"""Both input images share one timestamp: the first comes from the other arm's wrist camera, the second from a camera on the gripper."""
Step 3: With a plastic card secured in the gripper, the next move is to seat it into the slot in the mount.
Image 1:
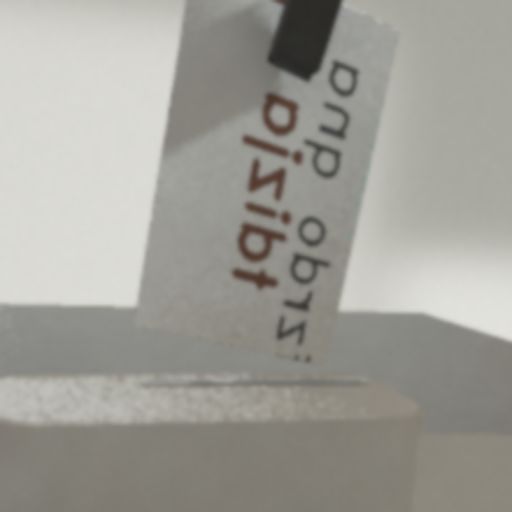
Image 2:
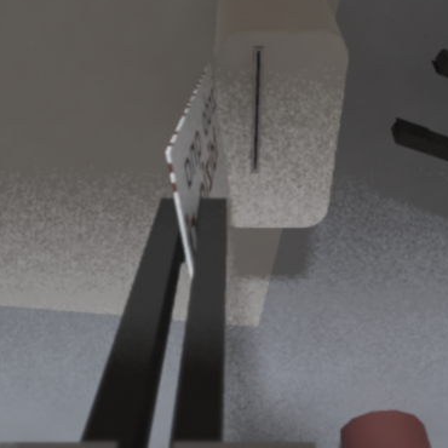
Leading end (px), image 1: (235, 347)
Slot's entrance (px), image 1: (259, 380)
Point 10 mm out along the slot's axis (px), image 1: (259, 339)
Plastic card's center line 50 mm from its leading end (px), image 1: (274, 145)
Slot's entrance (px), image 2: (256, 114)
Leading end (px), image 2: (219, 129)
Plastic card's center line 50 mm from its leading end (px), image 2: (204, 186)
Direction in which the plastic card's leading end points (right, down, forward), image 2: [0.07, -0.39, 0.92]
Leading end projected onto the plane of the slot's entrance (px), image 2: (219, 121)
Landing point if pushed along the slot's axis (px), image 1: (235, 369)
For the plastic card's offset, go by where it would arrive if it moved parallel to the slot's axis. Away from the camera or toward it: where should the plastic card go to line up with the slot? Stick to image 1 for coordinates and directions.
Toward it
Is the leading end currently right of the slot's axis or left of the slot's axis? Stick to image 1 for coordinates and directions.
Left
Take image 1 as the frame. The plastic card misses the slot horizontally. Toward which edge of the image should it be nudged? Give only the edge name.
right
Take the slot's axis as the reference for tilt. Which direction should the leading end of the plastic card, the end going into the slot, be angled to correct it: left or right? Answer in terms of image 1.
right
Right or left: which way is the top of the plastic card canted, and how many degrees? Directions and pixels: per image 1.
Right, 11 degrees
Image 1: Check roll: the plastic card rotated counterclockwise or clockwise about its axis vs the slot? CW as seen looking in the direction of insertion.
Counterclockwise
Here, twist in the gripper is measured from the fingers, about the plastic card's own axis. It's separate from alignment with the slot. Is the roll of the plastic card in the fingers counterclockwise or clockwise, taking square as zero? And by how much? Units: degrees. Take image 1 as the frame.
Counterclockwise, 8 degrees
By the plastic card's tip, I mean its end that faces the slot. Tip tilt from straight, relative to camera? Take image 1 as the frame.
7° toward the camera.
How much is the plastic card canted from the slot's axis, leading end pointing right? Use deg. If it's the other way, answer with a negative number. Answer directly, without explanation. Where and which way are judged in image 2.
+4
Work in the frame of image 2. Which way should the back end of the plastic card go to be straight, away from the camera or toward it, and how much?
Away from the camera, 12 degrees.
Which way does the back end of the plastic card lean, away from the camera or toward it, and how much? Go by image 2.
Toward the camera, 12 degrees.
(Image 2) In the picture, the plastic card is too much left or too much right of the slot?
Too much left
